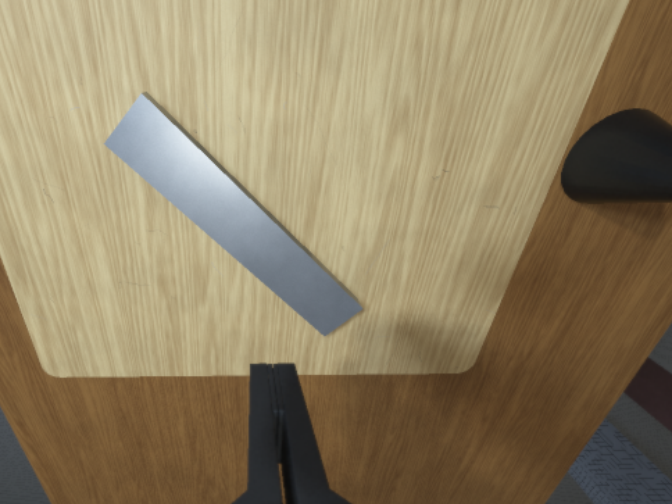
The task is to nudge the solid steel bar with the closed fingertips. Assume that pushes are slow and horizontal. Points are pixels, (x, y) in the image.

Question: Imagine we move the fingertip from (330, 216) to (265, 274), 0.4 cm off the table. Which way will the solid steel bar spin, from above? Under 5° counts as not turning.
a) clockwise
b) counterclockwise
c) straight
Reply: a
